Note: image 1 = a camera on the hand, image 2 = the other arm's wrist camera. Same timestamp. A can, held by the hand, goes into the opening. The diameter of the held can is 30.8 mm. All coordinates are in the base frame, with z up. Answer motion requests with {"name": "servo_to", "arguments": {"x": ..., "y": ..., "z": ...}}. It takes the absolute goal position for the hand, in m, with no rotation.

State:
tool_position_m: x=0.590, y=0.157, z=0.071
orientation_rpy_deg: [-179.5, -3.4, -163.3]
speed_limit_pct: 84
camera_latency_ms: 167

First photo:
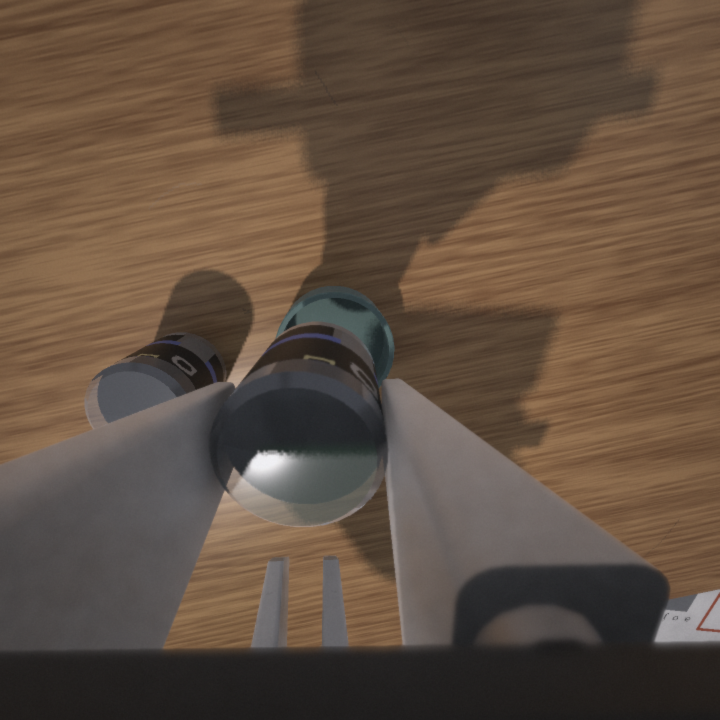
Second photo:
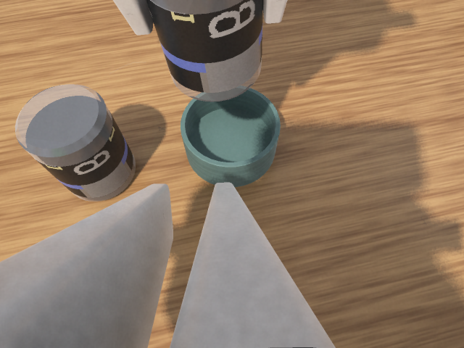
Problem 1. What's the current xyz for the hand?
x=0.590, y=0.157, z=0.071
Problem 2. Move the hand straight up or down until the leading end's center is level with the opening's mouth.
{"name": "servo_to", "arguments": {"x": 0.590, "y": 0.157, "z": 0.043}}
